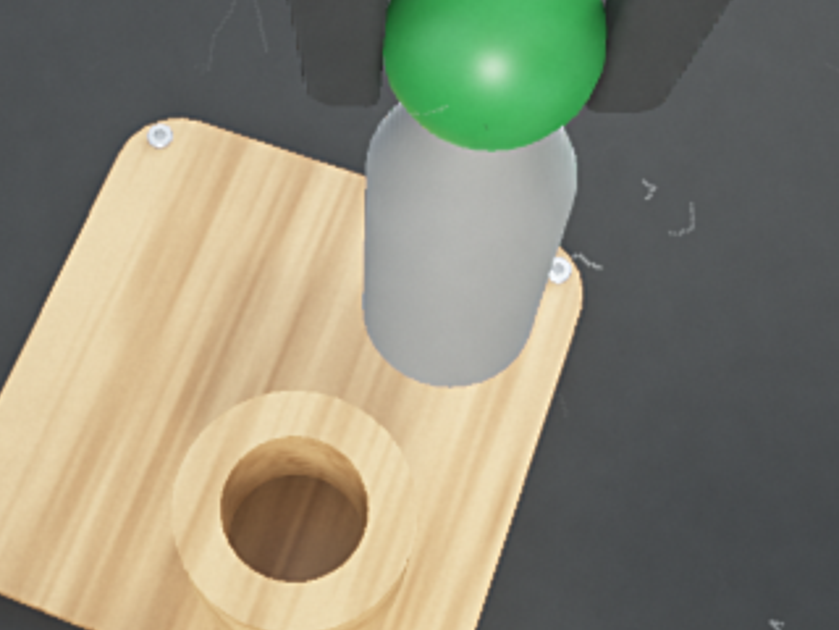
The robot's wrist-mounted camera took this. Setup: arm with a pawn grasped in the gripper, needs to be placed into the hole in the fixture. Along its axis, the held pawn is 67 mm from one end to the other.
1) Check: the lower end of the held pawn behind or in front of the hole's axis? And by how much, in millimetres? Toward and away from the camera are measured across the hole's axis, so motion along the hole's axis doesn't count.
Behind, 17.3 mm
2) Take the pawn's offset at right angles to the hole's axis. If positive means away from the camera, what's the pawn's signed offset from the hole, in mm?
+17.3 mm
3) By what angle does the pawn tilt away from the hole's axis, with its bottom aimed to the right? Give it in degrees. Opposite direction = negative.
1.1
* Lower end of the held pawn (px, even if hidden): (447, 308)
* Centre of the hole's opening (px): (294, 507)
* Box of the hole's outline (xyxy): [219, 436, 368, 582]
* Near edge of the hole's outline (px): (285, 582)
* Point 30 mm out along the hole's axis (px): (290, 444)
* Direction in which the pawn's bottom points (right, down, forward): [0.05, 0.41, 0.91]
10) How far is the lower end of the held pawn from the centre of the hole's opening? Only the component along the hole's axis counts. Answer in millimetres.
Hard to tell when looking along the axis: roughly 32 to 53 mm. A side view would settle it.
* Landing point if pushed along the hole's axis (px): (426, 403)
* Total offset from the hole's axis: 24.3 mm
